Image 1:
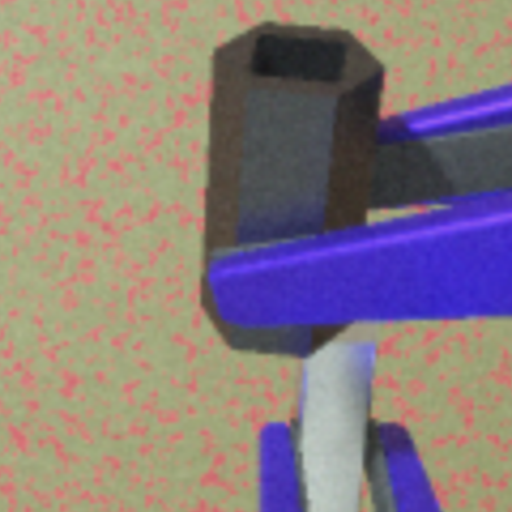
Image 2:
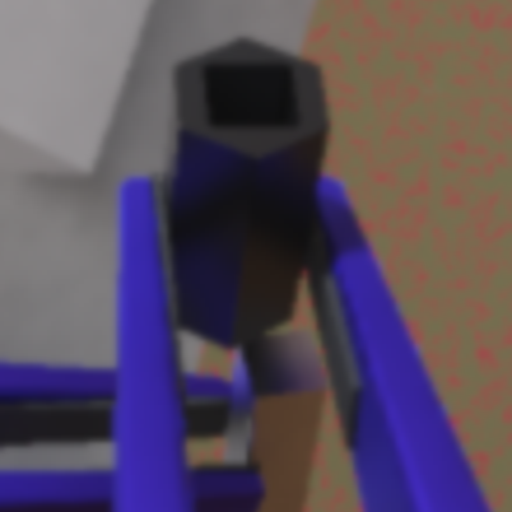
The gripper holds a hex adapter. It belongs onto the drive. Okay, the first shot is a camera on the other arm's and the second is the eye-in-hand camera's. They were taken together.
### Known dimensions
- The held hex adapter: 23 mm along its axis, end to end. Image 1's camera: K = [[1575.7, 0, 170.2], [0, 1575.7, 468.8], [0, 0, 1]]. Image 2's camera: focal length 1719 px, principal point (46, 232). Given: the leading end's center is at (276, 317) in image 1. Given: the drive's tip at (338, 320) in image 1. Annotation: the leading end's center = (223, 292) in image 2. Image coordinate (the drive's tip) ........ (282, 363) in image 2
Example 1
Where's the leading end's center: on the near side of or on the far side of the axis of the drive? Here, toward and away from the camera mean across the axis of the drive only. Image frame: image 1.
near side

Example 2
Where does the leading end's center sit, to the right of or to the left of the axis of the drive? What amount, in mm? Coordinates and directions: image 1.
left, 5 mm

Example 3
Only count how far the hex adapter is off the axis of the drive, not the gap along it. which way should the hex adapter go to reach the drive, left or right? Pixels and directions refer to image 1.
right

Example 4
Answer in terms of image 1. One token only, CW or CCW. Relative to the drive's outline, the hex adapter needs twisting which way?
CCW

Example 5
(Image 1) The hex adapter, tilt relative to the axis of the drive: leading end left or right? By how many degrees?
left, 1.5°

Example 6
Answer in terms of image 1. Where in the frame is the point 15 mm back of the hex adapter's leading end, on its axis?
(290, 156)

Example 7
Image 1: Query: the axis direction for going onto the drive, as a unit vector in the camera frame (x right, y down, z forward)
[0.00, 0.75, 0.67]

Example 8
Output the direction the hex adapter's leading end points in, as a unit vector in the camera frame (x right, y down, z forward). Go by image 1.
[-0.03, 0.76, 0.65]

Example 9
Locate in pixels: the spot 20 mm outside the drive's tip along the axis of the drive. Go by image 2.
(306, 197)

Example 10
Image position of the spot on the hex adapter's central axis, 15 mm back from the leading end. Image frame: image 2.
(240, 170)

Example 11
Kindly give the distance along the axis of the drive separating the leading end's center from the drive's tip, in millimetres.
3 mm

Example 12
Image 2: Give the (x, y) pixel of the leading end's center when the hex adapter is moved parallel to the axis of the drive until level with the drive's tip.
(220, 316)

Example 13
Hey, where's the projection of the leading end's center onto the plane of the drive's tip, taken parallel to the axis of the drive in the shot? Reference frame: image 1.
(274, 348)
